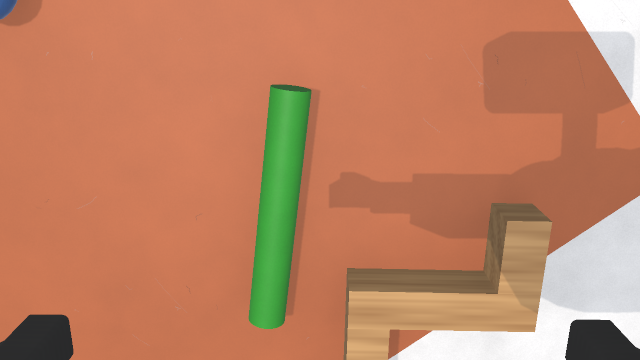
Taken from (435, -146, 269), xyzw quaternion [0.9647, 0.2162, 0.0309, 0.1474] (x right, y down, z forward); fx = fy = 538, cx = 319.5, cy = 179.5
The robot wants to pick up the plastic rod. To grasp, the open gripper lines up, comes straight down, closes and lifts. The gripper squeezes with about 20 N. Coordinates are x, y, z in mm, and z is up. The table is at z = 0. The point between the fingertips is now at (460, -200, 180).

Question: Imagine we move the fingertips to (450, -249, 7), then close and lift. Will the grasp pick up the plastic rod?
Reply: Yes

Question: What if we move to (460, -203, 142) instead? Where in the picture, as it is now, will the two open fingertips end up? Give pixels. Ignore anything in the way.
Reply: (133, 260) and (496, 263)

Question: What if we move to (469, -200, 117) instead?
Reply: (191, 226) and (501, 229)

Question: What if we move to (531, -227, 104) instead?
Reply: (337, 345) and (602, 348)

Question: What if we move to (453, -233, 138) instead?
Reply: (77, 330) and (413, 334)
